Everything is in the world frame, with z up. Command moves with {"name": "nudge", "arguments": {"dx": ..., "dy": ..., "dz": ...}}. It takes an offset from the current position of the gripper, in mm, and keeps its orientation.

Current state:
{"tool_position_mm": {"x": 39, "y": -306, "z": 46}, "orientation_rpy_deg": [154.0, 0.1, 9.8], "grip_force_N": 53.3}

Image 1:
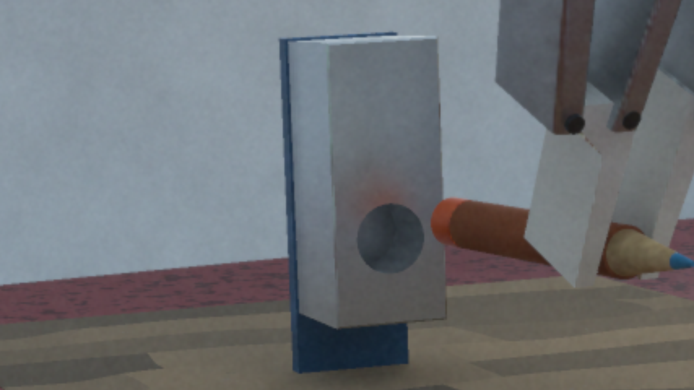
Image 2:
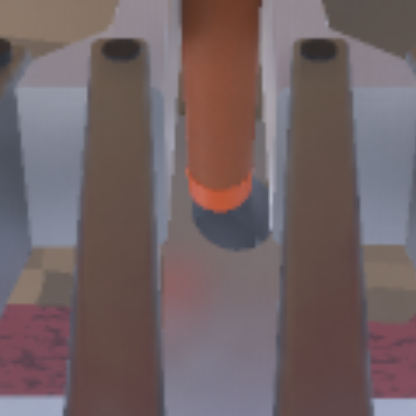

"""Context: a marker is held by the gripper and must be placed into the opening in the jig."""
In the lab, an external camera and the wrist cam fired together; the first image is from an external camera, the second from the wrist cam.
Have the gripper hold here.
{"name": "nudge", "arguments": {"dx": 0, "dy": 0, "dz": 0}}
